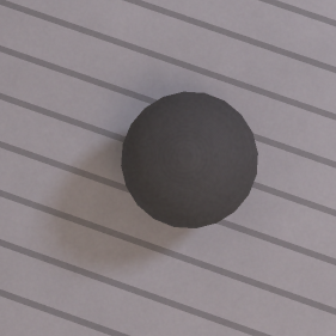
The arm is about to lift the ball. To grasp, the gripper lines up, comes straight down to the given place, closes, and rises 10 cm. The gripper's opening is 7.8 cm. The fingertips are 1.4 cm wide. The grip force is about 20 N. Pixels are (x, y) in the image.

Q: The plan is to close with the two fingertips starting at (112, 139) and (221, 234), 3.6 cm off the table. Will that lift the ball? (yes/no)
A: yes
